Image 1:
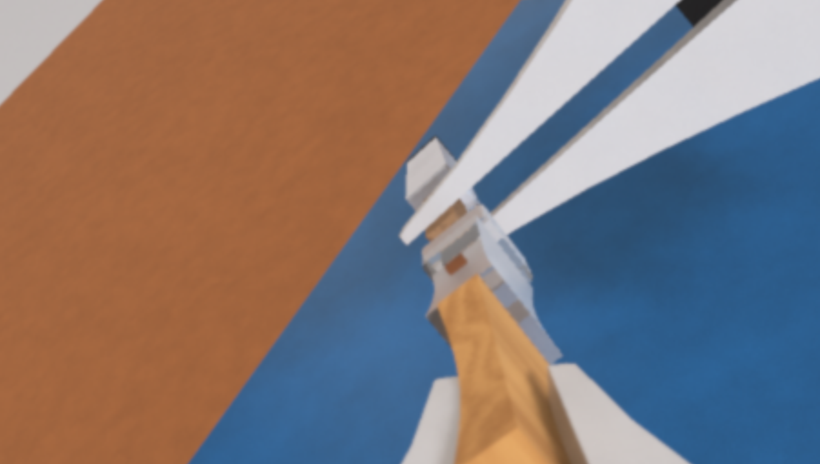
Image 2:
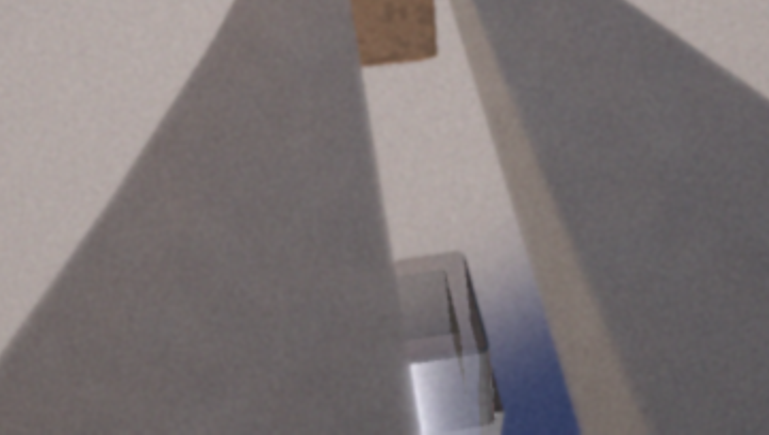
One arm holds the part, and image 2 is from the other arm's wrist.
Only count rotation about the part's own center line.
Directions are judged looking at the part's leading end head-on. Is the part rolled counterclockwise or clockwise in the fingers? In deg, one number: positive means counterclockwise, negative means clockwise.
-31
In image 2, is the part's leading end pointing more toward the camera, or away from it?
toward
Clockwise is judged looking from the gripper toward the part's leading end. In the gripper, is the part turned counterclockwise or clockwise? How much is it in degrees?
31° counterclockwise
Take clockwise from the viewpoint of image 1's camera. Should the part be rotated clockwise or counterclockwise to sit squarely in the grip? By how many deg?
31° clockwise
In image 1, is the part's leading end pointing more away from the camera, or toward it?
away
